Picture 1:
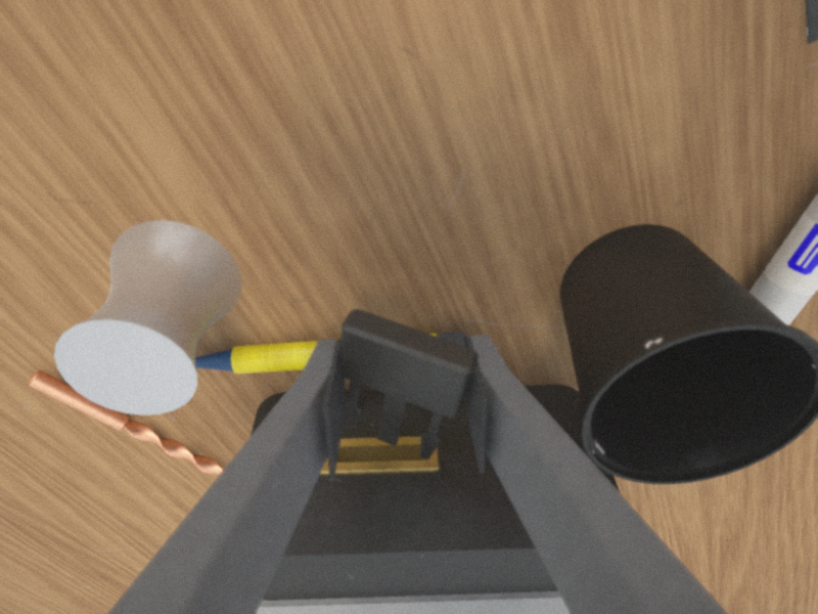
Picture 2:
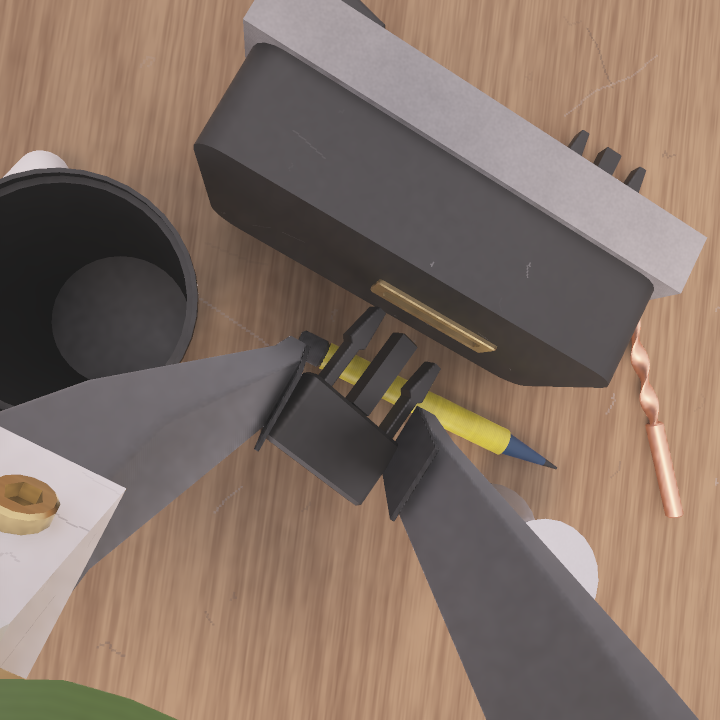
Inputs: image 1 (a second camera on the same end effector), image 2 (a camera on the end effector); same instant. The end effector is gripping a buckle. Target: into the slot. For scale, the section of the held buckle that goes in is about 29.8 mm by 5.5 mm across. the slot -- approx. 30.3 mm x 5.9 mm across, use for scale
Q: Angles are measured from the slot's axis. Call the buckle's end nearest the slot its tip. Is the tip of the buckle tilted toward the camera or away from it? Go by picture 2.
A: away
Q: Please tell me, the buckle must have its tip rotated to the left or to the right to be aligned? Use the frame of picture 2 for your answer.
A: To the left.
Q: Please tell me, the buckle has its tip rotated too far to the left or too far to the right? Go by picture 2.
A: Too far to the right.
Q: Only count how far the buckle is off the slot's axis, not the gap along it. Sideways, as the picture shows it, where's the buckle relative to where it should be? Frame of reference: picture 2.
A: Too far left
